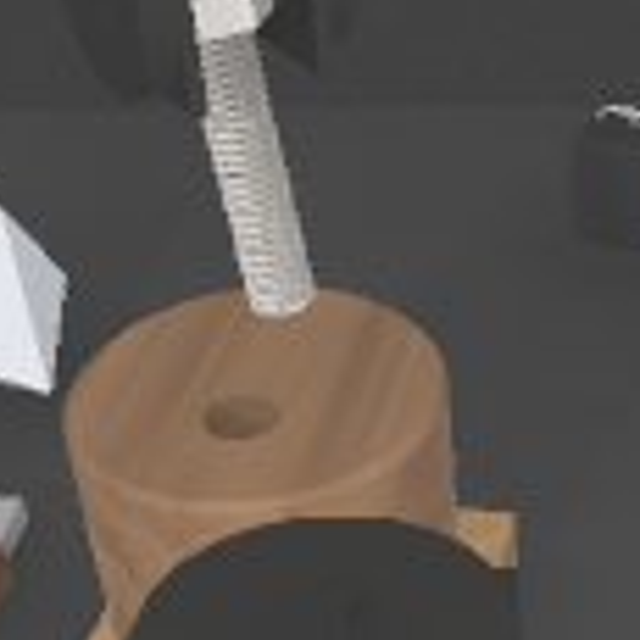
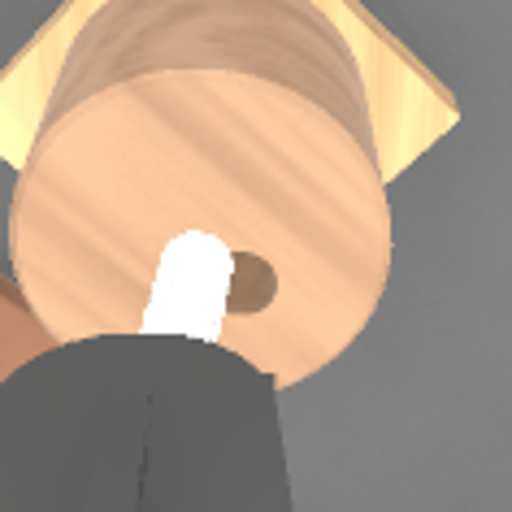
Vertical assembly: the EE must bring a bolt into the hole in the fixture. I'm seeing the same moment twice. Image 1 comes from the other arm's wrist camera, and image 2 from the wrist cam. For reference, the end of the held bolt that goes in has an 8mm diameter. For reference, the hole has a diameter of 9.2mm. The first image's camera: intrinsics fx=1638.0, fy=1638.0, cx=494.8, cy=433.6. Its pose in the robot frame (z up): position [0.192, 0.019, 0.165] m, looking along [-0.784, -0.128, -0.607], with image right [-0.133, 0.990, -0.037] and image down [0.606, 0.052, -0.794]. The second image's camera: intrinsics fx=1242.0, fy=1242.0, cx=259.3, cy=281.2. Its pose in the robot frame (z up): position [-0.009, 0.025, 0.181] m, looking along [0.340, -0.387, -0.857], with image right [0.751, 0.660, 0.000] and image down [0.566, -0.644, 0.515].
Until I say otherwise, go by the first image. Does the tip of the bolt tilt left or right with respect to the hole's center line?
right
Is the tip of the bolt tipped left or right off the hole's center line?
right
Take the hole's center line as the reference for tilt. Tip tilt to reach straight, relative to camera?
4° away from the camera.
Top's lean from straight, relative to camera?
4° away from the camera.
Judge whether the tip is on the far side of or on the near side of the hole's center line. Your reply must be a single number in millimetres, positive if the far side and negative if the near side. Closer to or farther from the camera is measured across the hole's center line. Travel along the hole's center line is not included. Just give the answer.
8
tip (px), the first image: (283, 299)
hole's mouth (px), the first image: (241, 416)
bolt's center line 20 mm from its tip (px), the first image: (244, 147)
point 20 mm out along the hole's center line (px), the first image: (217, 273)
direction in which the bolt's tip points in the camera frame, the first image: [0.14, 0.81, 0.57]
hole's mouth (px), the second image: (240, 284)
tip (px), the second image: (197, 260)
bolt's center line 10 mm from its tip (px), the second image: (185, 312)
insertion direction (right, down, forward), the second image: [0.00, -0.51, 0.86]
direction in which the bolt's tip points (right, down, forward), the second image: [0.10, -0.57, 0.82]
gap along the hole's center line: 10 mm
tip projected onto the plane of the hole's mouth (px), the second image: (201, 216)
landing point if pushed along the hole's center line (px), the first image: (293, 371)
